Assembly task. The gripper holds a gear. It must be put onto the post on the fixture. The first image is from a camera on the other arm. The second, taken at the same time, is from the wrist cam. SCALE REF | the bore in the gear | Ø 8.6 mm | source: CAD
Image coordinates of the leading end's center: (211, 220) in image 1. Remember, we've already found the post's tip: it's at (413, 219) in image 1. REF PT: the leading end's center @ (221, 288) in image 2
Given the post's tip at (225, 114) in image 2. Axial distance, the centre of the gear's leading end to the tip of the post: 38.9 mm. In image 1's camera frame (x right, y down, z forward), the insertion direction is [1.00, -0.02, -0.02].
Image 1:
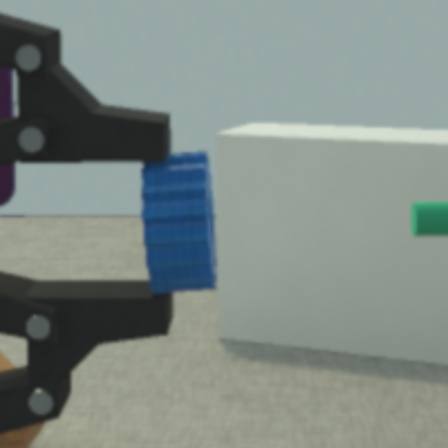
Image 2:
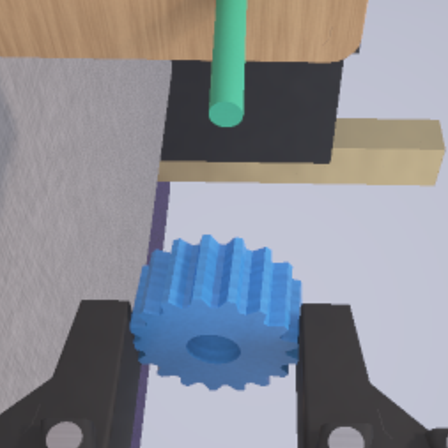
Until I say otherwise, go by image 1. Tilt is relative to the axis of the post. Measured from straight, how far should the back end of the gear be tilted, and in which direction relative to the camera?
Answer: 6°, toward the camera
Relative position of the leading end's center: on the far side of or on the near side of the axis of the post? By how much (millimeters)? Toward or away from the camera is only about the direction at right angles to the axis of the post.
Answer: Near side, 0.6 mm
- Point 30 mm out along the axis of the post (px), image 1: (257, 222)
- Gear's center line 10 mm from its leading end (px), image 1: (159, 224)
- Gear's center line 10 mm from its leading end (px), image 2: (214, 338)
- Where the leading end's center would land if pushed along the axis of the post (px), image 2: (229, 116)
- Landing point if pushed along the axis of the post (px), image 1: (414, 216)
